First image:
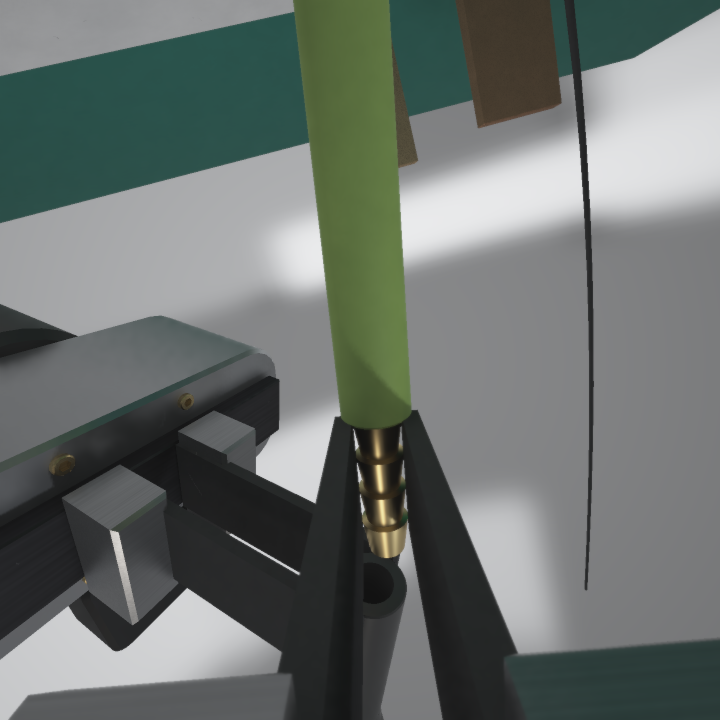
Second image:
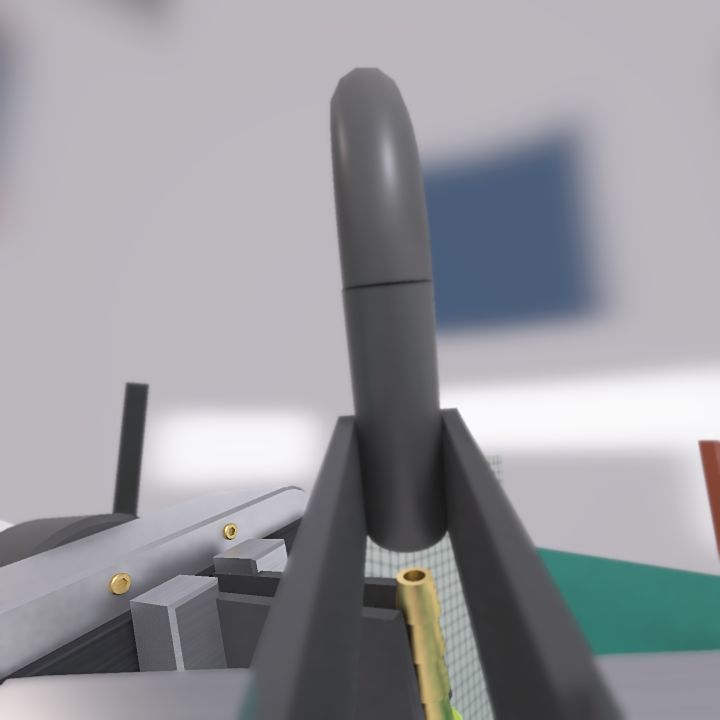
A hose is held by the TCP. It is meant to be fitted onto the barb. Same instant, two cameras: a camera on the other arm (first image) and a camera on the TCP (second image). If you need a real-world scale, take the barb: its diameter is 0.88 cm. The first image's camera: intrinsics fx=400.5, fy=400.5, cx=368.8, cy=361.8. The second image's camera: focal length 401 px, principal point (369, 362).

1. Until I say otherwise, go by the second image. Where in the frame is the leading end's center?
(406, 527)
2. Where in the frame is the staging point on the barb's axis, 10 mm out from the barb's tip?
(408, 523)
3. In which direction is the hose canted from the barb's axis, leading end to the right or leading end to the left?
left
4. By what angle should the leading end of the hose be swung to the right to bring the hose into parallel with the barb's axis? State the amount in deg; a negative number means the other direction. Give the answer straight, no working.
2
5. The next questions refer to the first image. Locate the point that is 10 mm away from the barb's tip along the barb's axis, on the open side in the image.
(390, 584)
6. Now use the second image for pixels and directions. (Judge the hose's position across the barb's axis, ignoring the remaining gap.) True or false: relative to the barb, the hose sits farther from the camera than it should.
False
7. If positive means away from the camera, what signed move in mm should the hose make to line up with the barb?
+4 mm
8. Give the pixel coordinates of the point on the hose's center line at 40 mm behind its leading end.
(388, 306)
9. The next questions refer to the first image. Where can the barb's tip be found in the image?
(387, 544)
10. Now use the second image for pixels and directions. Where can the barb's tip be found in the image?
(414, 575)
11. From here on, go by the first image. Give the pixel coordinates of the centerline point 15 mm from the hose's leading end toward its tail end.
(364, 626)
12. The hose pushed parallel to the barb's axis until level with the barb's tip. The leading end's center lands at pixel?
(367, 539)
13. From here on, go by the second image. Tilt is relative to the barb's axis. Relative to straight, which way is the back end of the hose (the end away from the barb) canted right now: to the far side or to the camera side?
Camera side
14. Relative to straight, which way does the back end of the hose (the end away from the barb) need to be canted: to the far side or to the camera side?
Far side
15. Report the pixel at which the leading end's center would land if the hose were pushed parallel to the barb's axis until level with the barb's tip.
(414, 587)
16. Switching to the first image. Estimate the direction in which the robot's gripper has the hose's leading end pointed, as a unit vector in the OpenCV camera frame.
[0.11, -0.90, -0.43]
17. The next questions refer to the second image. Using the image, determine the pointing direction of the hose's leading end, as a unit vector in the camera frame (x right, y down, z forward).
[0.09, 0.98, 0.19]
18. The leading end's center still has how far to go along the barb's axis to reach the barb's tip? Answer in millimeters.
11 mm
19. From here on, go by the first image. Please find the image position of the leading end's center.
(371, 582)
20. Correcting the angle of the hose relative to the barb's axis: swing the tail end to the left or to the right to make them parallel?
right
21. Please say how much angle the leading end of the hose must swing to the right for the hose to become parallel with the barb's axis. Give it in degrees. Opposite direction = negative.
-10
